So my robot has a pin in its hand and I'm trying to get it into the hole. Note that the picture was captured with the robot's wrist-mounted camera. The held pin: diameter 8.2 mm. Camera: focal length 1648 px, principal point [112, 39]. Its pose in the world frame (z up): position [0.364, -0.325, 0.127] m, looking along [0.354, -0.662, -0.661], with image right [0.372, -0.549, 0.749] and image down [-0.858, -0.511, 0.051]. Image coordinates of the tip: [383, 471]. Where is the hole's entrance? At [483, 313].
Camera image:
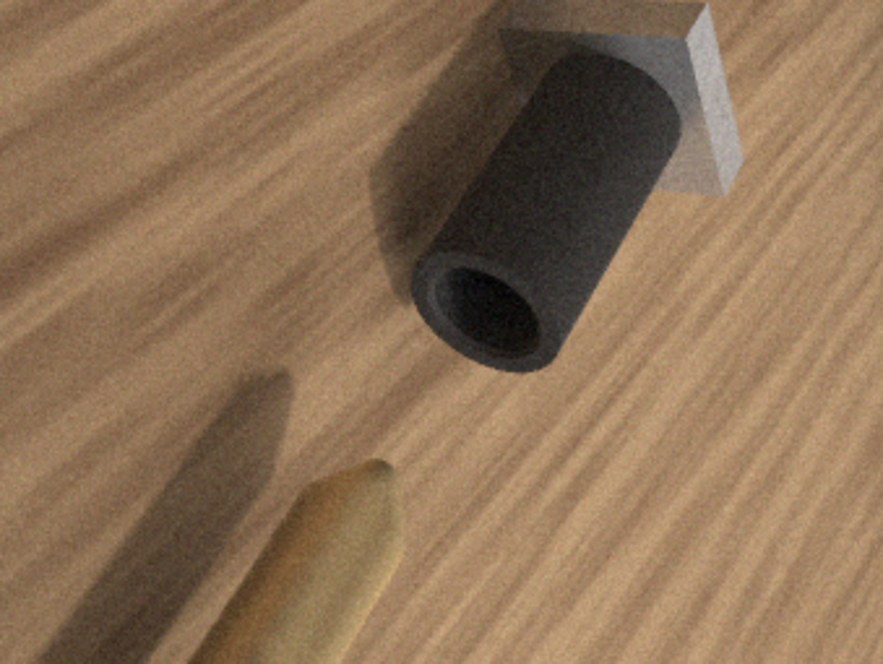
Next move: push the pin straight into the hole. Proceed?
Yes. It's lined up and straight, so push it straight in.
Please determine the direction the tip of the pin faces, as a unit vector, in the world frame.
[0.92, -0.40, 0.00]
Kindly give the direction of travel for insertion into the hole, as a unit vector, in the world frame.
[0.92, -0.40, 0.00]
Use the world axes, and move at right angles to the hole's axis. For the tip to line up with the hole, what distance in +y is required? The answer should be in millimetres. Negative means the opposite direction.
0.0
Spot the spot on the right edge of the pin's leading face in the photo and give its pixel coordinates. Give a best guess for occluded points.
[400, 482]
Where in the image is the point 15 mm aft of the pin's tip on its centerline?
[280, 637]
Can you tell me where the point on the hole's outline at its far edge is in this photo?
[466, 340]
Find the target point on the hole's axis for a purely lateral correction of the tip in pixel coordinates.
[383, 472]
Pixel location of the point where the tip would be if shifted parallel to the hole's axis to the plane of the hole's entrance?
[483, 313]
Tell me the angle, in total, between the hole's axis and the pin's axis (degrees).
0°
